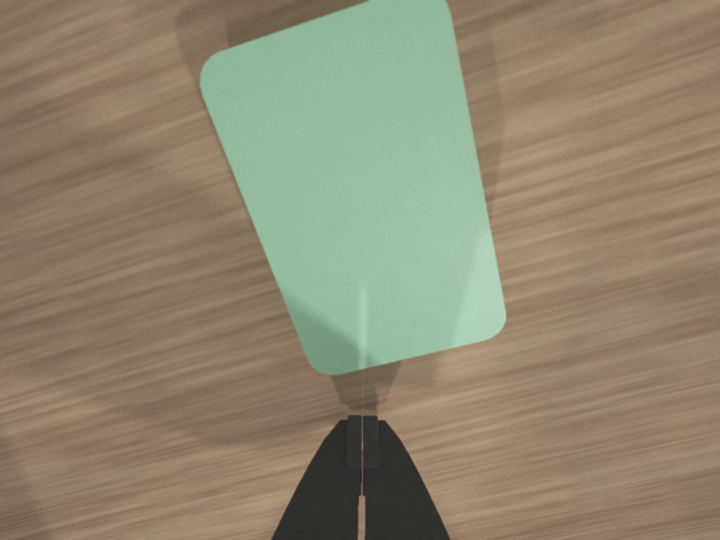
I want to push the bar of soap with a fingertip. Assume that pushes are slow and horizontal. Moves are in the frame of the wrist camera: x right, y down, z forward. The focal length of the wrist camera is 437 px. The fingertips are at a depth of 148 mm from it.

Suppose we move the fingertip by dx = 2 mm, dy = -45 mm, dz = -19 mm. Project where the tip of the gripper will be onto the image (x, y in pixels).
(368, 301)

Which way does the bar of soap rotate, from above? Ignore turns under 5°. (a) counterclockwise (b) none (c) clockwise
b

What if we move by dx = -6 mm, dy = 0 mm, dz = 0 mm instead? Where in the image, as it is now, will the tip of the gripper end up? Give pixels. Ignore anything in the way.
(346, 428)
